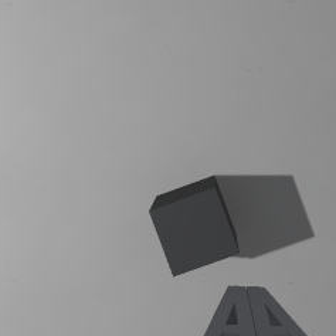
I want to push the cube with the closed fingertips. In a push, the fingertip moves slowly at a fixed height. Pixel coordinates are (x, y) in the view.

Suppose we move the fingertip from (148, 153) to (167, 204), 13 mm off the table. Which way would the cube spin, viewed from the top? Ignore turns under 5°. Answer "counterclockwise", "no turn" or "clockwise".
counterclockwise
